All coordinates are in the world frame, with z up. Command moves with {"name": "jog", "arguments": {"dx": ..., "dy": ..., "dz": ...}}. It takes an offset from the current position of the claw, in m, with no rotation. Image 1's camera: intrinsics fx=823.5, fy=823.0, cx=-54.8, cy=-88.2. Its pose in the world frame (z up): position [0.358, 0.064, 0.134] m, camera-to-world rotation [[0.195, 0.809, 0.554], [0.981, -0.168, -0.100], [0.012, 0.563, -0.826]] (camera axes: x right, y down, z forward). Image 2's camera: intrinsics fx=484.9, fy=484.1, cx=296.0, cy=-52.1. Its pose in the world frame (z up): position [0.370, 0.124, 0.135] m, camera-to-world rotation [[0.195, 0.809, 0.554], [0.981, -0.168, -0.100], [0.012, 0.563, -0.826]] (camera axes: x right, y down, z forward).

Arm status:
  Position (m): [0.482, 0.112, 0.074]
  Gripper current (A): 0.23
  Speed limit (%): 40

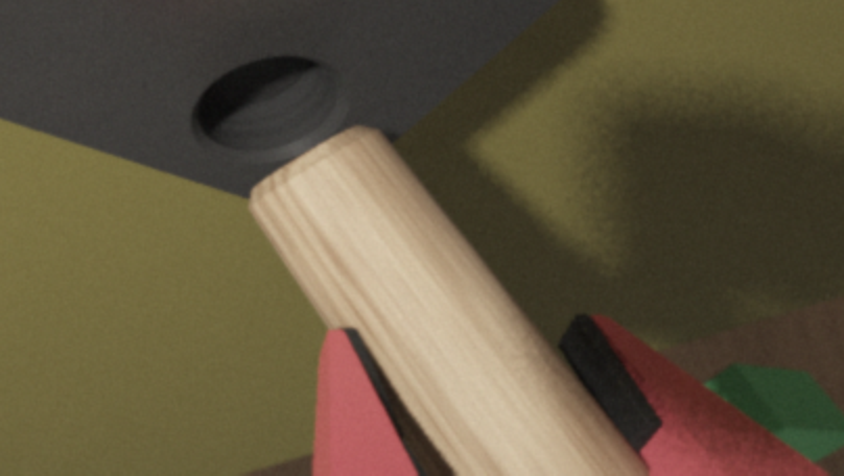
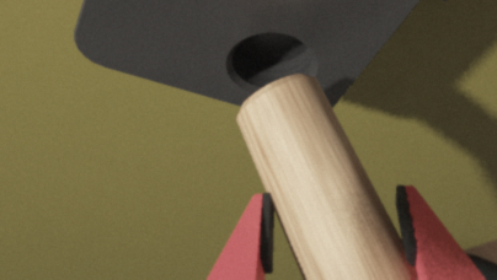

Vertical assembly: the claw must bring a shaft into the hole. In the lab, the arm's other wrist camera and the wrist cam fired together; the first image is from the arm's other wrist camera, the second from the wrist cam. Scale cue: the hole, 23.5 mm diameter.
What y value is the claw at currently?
0.112
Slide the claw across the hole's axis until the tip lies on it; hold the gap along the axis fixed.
{"name": "jog", "arguments": {"dx": 0.002, "dy": -0.001, "dz": 0.000}}
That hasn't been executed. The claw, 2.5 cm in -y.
{"name": "jog", "arguments": {"dx": 0.000, "dy": -0.025, "dz": 0.000}}
